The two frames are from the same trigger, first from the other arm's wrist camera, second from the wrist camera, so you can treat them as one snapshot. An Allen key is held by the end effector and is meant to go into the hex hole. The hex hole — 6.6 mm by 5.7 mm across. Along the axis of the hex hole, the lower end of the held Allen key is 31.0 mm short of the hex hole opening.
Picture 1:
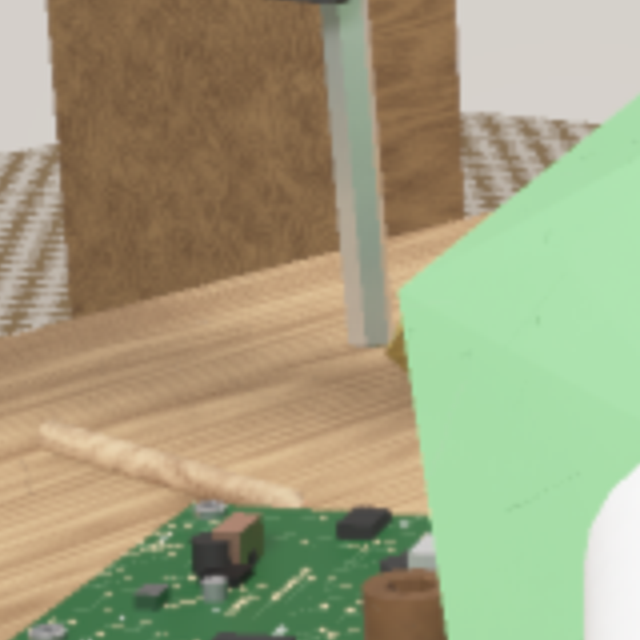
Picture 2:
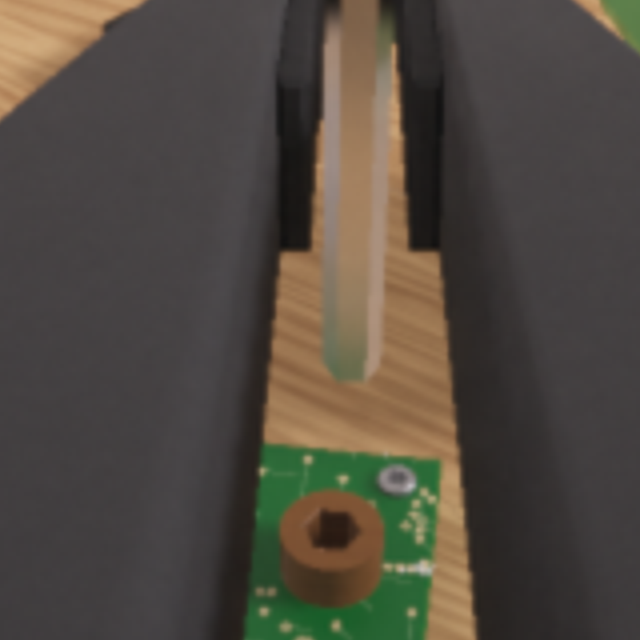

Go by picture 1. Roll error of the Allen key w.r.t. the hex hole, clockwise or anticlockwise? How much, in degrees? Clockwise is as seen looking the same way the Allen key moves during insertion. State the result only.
Anticlockwise, 6°
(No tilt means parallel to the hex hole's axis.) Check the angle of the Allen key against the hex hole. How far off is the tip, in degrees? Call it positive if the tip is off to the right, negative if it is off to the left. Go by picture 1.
+2°
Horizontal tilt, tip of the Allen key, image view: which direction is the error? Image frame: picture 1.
Right
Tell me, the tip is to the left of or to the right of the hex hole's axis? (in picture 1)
Left
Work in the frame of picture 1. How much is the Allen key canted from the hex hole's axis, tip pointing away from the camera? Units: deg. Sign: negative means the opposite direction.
-1
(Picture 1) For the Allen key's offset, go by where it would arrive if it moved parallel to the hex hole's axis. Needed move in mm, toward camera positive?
-1.0 mm
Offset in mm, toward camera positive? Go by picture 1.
1.0 mm
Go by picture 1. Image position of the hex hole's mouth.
(410, 584)
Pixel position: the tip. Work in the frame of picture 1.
(371, 343)
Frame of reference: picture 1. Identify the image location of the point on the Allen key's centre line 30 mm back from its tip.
(351, 95)
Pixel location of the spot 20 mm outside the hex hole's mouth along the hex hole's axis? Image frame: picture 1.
(402, 428)
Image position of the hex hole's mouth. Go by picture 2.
(331, 529)
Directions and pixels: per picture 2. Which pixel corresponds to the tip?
(351, 365)
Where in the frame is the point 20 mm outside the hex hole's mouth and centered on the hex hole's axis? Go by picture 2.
(333, 416)
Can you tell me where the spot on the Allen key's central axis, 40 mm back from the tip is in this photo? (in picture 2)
(358, 35)
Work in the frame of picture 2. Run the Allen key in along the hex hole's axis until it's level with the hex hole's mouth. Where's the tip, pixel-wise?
(347, 549)
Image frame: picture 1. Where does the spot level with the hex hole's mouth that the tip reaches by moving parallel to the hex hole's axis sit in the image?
(383, 588)
